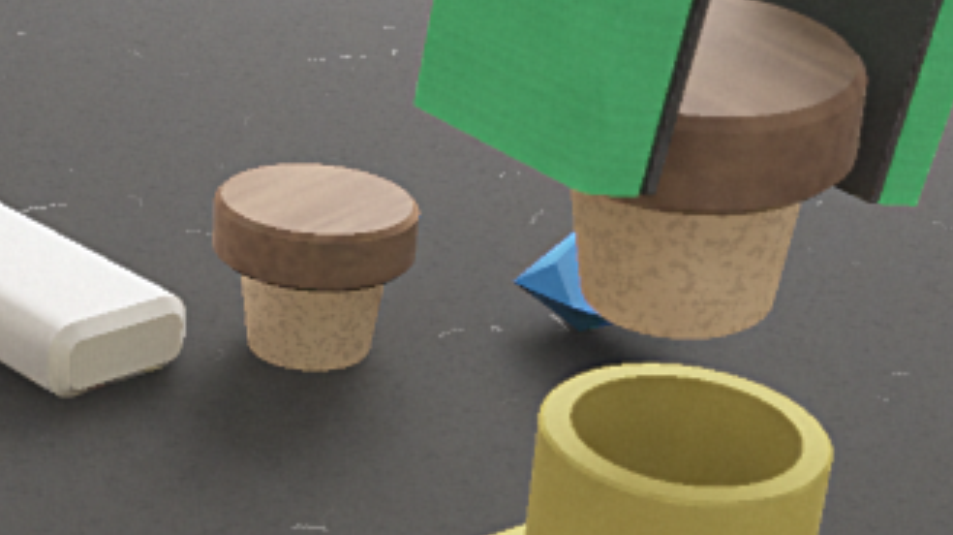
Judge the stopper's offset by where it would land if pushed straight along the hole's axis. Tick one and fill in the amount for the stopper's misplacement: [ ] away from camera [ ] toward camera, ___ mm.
Away from camera, 8.6 mm
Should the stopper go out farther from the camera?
No
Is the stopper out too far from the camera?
Yes
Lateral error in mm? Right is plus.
-2.9 mm
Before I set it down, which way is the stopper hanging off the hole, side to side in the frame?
Left
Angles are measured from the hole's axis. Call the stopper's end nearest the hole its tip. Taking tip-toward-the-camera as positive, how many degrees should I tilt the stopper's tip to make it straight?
7 degrees
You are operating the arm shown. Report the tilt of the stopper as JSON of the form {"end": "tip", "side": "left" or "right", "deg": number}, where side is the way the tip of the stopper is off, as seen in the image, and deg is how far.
{"end": "tip", "side": "right", "deg": 3}
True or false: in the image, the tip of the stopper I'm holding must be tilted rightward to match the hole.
False
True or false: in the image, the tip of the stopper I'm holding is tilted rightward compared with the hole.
True
